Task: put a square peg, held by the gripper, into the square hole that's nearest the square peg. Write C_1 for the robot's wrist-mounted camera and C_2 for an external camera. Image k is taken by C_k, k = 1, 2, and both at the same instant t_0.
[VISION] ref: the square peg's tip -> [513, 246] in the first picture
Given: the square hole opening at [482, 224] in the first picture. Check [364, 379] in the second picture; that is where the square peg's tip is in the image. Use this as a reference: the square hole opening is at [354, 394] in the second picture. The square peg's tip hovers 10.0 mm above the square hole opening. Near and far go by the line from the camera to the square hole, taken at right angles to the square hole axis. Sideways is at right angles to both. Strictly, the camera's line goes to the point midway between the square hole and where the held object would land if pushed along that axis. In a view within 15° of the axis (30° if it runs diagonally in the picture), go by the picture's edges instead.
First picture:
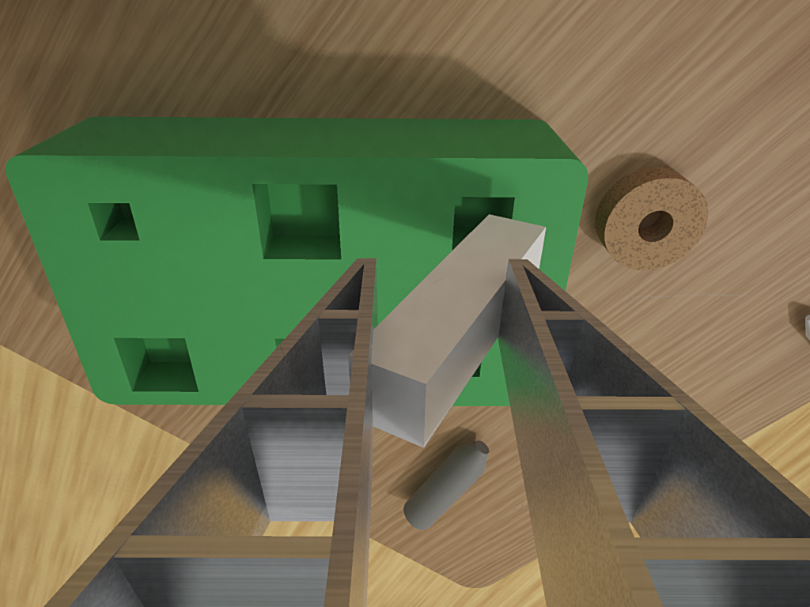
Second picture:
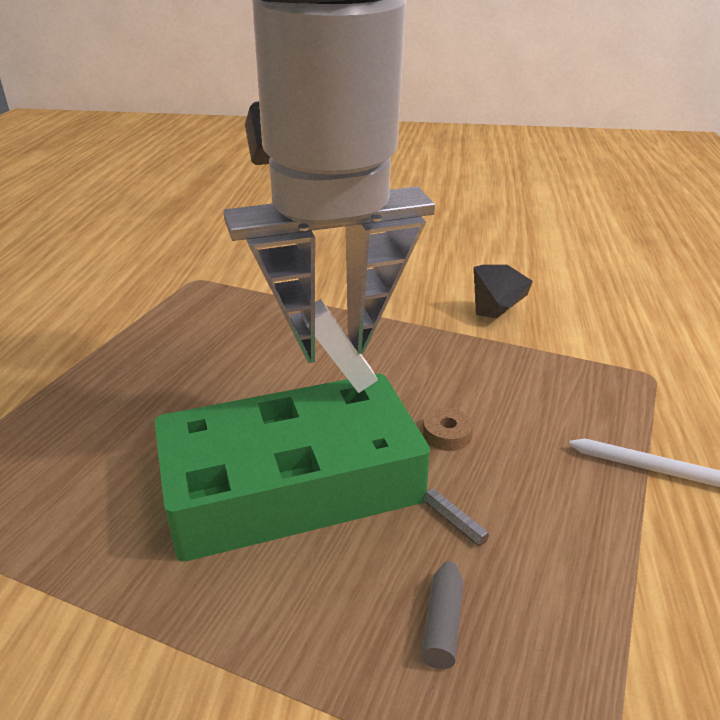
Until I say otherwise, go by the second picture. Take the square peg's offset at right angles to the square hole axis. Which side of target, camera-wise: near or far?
Far.

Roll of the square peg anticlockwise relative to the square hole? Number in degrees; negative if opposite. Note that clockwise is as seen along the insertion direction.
0.0

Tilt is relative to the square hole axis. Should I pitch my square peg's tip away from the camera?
No.

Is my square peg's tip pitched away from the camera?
Yes.
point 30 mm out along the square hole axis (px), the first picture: [502, 288]
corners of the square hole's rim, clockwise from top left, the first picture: [455, 196], [515, 197], [508, 250], [451, 250]
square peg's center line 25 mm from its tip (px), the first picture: [470, 299]
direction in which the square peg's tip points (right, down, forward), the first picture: [0.49, -0.49, 0.72]
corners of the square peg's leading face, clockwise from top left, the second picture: [351, 379], [370, 366], [378, 380], [358, 393]
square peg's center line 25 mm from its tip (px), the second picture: [343, 351]
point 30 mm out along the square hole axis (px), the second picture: [353, 351]
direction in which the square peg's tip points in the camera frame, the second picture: [0.46, 0.63, 0.63]
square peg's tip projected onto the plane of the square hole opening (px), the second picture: [364, 394]
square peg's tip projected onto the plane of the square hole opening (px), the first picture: [506, 228]
